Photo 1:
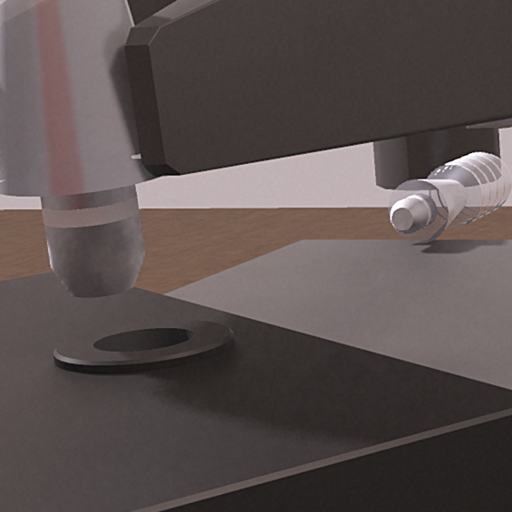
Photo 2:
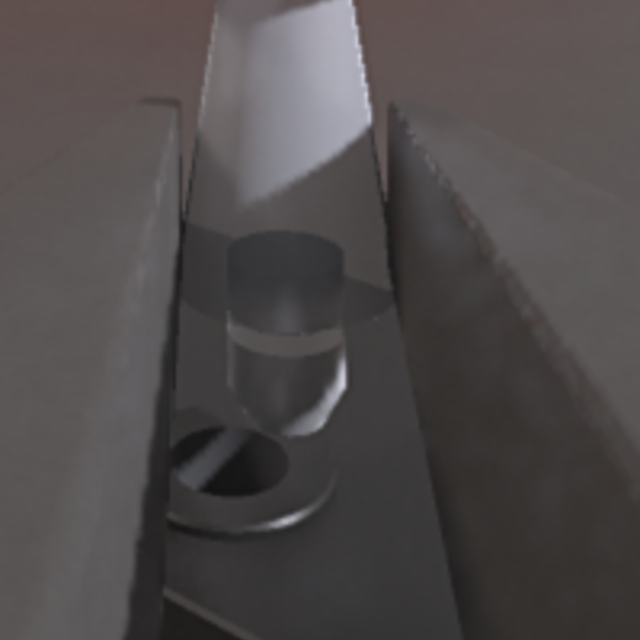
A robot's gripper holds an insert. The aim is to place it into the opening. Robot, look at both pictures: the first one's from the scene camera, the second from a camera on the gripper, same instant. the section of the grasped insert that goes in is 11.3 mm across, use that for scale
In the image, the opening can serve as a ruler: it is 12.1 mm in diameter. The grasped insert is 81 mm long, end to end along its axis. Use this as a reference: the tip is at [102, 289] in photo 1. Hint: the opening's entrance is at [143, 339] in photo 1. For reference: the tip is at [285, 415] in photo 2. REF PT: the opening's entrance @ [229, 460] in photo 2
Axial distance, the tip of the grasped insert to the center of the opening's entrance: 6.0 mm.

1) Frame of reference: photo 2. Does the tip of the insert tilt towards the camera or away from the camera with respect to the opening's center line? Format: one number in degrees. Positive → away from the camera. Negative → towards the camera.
-4
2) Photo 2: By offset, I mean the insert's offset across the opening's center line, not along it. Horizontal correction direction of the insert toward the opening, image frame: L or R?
L
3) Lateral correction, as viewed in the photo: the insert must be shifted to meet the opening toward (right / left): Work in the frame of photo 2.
Left
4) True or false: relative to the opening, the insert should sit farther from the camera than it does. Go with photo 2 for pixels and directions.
True
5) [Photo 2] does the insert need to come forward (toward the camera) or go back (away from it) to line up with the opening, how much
back, 1.1 mm
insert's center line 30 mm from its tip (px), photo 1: [66, 44]
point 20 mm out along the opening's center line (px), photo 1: [126, 176]
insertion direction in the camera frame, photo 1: [0.07, 0.98, 0.18]
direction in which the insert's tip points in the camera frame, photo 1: [0.09, 0.97, 0.24]
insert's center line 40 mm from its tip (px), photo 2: [284, 24]
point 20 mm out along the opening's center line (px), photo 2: [227, 279]
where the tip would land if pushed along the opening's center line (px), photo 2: [285, 469]
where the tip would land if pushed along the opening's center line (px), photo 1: [107, 336]
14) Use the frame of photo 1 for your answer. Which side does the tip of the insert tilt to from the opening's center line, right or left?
right
